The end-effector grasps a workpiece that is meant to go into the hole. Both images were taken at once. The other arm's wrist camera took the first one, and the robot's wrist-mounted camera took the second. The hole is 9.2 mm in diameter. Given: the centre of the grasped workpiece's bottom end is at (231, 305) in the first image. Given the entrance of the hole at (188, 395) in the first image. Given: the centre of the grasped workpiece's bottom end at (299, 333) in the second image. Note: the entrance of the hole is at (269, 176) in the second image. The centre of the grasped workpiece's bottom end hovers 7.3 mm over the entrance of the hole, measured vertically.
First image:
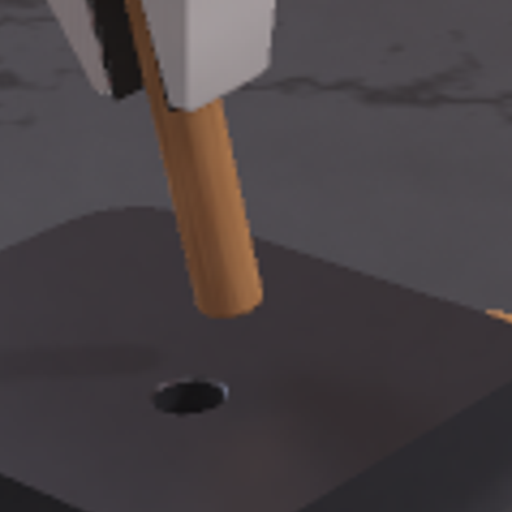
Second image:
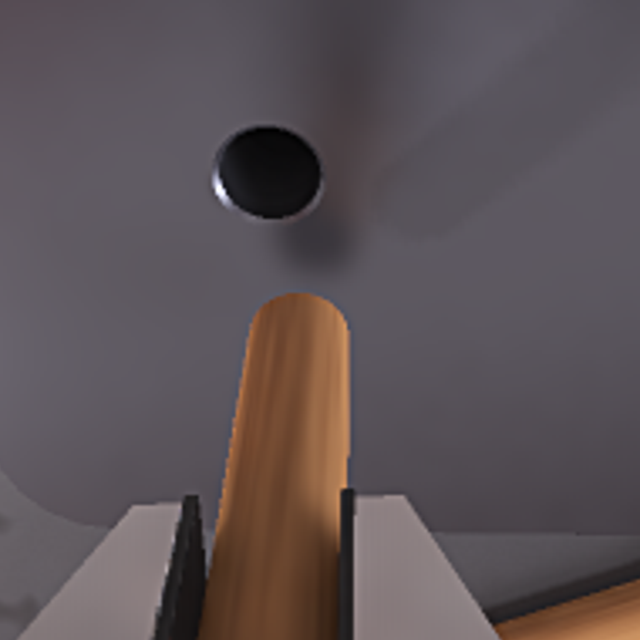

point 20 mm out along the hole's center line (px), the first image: (170, 249)
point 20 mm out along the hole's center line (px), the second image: (235, 304)
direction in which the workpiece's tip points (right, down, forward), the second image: [0.02, -0.30, 0.95]
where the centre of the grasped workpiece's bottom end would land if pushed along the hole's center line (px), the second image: (307, 286)
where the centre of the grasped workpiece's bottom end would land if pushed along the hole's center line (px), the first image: (236, 356)
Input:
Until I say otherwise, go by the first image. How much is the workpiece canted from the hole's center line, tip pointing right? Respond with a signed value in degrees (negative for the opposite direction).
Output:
6
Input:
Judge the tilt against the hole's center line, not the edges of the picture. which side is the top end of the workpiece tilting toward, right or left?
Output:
left
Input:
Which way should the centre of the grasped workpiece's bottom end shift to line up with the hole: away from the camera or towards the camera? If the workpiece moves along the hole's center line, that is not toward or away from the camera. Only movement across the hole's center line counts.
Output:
towards
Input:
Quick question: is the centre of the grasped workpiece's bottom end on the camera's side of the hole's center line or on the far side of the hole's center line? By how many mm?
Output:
far side, 9.6 mm
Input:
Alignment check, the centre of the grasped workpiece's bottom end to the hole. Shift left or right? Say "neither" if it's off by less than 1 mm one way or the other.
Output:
left
